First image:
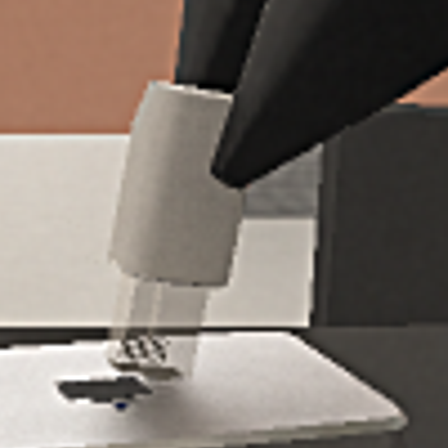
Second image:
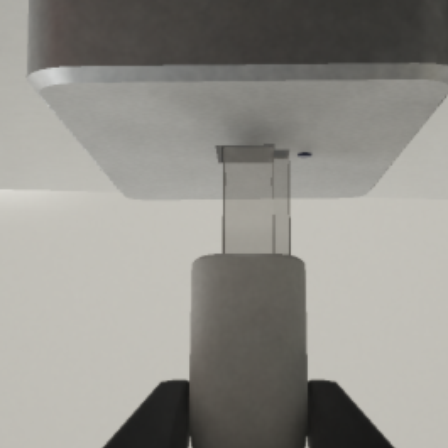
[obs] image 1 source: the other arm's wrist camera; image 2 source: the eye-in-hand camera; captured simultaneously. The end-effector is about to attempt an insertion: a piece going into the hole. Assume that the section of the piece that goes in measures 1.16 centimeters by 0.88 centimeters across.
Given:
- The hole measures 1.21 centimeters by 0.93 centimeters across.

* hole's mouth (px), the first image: (102, 388)
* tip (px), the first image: (147, 370)
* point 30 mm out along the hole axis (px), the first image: (107, 189)
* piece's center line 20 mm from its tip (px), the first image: (173, 240)
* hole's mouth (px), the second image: (245, 154)
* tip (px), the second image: (248, 161)
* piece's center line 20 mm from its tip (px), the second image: (248, 306)
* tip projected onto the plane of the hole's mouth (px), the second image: (248, 144)
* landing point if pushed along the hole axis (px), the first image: (147, 385)
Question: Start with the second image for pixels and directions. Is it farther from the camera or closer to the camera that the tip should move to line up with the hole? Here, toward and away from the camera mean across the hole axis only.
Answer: farther
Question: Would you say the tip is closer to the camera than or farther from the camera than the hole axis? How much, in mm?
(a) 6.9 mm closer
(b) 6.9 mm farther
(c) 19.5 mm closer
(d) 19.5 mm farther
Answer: a
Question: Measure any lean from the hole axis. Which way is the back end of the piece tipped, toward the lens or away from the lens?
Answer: Toward the lens
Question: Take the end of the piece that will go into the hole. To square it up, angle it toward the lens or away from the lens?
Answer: Toward the lens
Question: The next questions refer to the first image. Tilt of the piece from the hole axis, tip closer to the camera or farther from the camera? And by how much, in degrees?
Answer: 4° closer
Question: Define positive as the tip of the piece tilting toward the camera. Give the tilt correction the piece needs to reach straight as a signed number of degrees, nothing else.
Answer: -4
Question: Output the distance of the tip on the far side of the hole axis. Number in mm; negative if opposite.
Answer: +1.8
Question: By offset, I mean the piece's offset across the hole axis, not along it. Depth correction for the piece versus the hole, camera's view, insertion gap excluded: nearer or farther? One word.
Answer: nearer
